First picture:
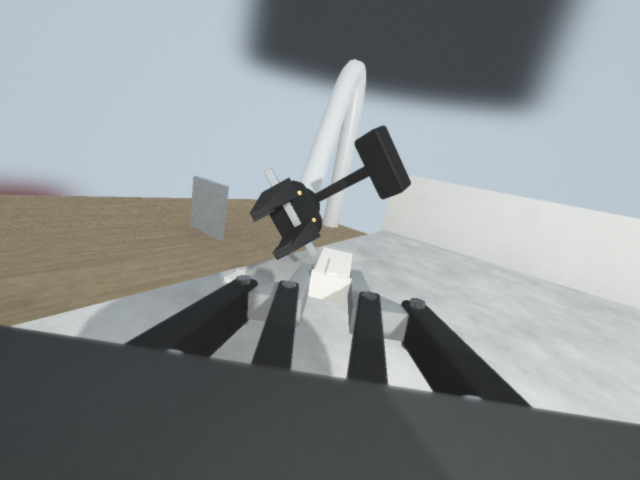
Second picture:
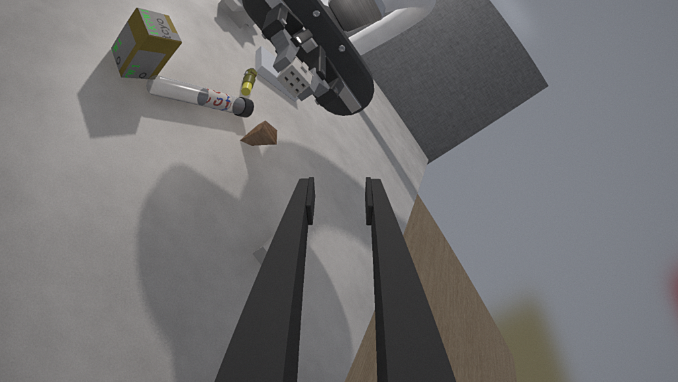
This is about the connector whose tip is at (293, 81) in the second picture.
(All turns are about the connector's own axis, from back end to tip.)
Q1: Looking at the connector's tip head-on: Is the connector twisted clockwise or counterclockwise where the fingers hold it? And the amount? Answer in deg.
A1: 4.7° counterclockwise
